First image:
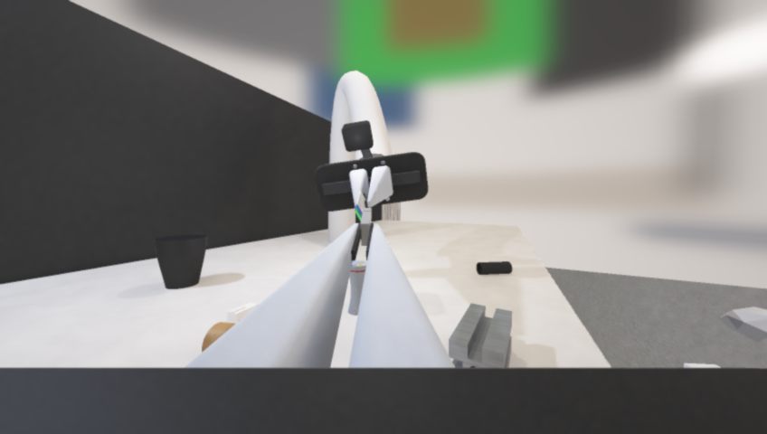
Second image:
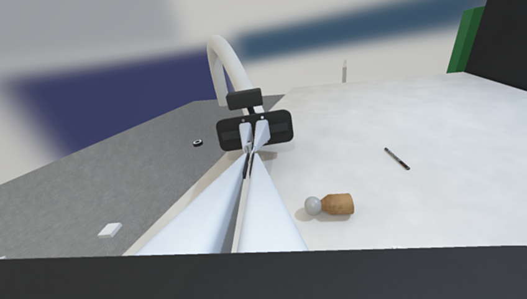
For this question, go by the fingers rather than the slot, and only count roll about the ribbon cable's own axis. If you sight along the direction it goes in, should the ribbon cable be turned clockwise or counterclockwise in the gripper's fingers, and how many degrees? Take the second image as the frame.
Counterclockwise, 19.1 degrees

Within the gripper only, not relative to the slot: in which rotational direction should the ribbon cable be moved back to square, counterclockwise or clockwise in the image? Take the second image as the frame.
Counterclockwise

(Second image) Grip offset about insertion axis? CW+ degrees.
+19.1°

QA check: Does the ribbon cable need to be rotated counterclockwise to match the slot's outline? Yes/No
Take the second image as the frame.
Yes

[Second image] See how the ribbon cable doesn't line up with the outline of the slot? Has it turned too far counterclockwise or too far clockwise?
clockwise

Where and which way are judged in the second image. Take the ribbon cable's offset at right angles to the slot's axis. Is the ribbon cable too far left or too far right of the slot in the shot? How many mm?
Right, 5.7 mm

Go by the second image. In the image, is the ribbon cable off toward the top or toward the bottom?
Top
